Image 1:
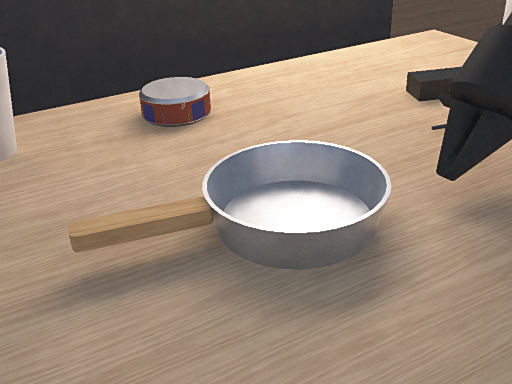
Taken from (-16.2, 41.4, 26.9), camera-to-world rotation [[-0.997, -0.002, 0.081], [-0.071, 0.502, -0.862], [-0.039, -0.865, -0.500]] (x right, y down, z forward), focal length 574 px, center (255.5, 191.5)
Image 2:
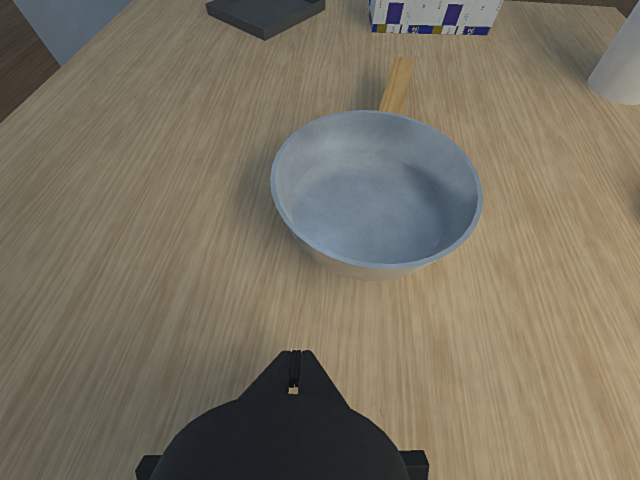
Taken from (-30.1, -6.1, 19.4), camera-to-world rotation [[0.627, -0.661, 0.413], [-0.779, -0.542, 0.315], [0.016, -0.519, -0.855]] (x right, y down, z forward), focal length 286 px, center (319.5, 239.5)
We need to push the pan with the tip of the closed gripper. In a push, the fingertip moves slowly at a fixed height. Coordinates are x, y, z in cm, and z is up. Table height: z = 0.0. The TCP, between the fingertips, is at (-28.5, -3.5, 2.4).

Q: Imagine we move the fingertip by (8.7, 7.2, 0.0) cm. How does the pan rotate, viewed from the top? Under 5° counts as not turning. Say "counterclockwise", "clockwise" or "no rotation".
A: clockwise

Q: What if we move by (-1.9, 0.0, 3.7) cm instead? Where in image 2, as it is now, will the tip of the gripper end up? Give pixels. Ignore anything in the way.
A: (262, 376)
